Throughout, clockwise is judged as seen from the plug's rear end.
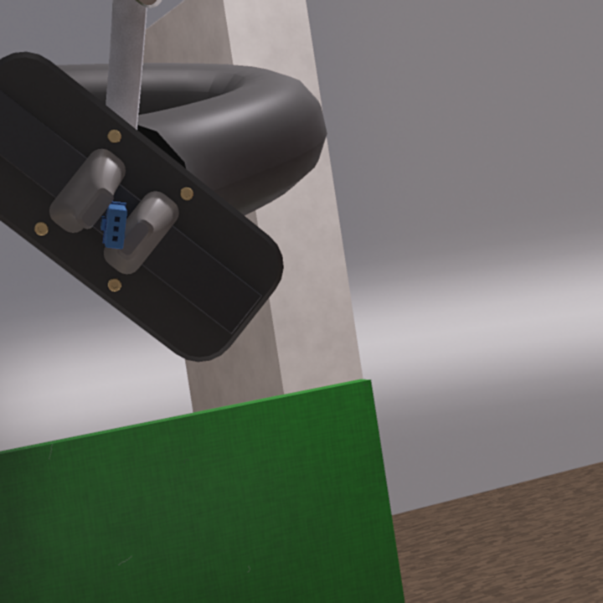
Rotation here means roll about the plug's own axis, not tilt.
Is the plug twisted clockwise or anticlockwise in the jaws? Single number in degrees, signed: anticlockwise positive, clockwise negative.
-32
